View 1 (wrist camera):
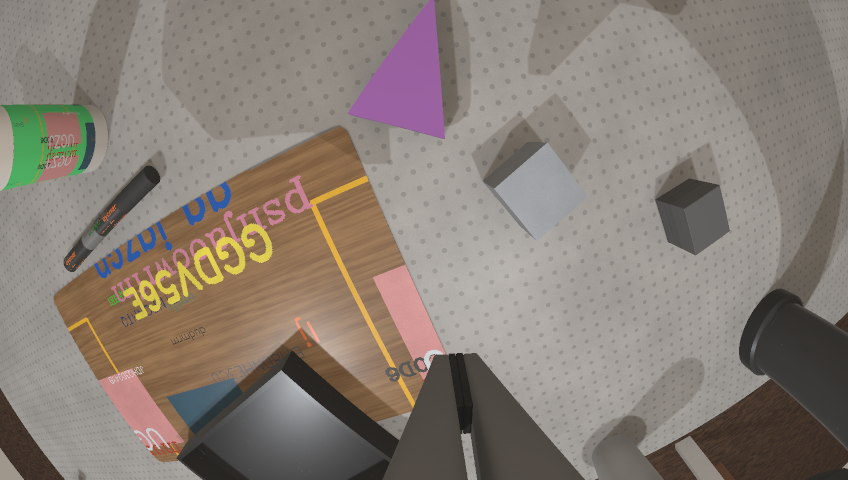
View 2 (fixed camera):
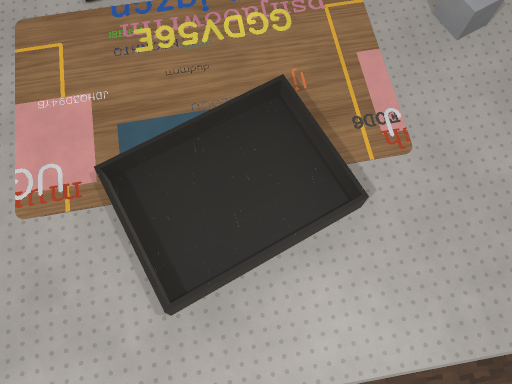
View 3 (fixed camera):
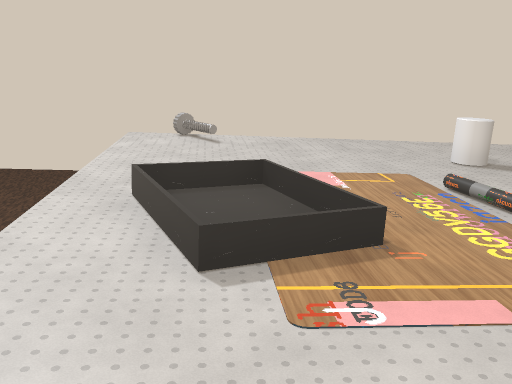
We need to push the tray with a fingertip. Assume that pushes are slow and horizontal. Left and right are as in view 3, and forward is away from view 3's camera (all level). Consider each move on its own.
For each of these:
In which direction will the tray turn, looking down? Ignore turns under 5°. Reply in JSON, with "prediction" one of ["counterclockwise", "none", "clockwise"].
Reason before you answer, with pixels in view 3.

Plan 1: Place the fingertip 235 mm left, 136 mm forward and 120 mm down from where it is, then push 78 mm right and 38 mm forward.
Center of mass: [240, 206]
Path: [115, 202] to [230, 194]
Looking along the push, its line passes 1 mm left of the center of mass.
That leaves almost no lever to turn it.
Answer: {"prediction": "none"}

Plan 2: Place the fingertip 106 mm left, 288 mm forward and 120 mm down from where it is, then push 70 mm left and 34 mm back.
Center of mass: [240, 206]
Path: [286, 168] to [214, 172]
Looking along the push, its line passes 82 mm right of the center of mass.
Pushing on the right turns it counterclockwise.
Answer: {"prediction": "counterclockwise"}

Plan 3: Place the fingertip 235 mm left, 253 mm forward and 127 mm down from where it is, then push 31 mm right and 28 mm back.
Center of mass: [240, 206]
Path: [150, 176] to [179, 185]
Looking along the push, its line passes 2 mm right of the center of mass.
That leaves almost no lever to turn it.
Answer: {"prediction": "none"}

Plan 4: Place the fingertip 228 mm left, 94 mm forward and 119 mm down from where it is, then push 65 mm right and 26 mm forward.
Center of mass: [240, 206]
Path: [106, 220] to [216, 212]
Looking along the push, its line passes 47 mm right of the center of mass.
Pushing on the right turns it counterclockwise.
Answer: {"prediction": "counterclockwise"}

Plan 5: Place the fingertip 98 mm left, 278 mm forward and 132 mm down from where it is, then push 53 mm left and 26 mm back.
Center of mass: [240, 206]
Path: [293, 182] to [239, 186]
Looking along the push, its line passes 69 mm right of the center of mass.
Pushing on the right turns it counterclockwise.
Answer: {"prediction": "counterclockwise"}

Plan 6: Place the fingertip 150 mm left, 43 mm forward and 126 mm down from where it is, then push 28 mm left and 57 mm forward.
Center of mass: [240, 206]
Path: [229, 269] to [190, 230]
Looking along the push, its line passes 60 mm left of the center of mass.
Pushing on the left turns it clockwise.
Answer: {"prediction": "clockwise"}

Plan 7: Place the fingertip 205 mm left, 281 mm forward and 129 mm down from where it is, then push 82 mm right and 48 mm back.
Center of mass: [240, 206]
Path: [187, 174] to [271, 189]
Looking along the push, its line passes 62 mm left of the center of mass.
Pushing on the left turns it clockwise.
Answer: {"prediction": "clockwise"}

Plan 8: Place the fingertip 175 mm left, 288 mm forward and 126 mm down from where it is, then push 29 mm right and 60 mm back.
Center of mass: [240, 206]
Path: [217, 171] to [244, 186]
Looking along the push, its line passes 24 mm left of the center of mass.
Pushing on the left turns it clockwise.
Answer: {"prediction": "clockwise"}
